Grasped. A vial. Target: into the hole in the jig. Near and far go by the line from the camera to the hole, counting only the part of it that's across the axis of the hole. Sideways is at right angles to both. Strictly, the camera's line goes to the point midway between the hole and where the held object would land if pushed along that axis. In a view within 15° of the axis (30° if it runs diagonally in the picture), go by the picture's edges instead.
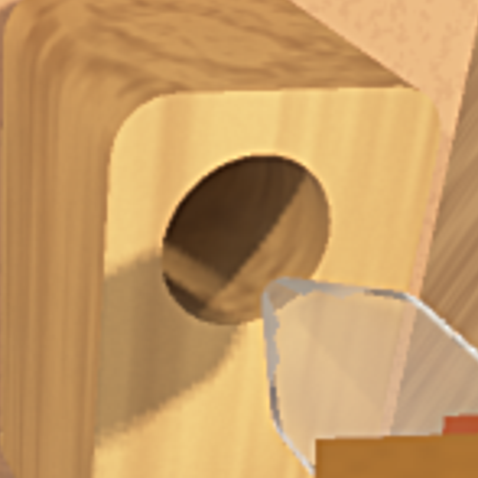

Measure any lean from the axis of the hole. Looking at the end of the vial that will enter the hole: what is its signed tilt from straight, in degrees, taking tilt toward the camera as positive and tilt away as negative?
-2°
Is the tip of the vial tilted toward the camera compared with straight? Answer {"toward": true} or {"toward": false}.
{"toward": false}
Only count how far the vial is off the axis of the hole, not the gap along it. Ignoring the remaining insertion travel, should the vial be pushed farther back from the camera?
No.
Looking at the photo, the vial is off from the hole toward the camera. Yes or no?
No
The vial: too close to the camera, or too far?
Too far
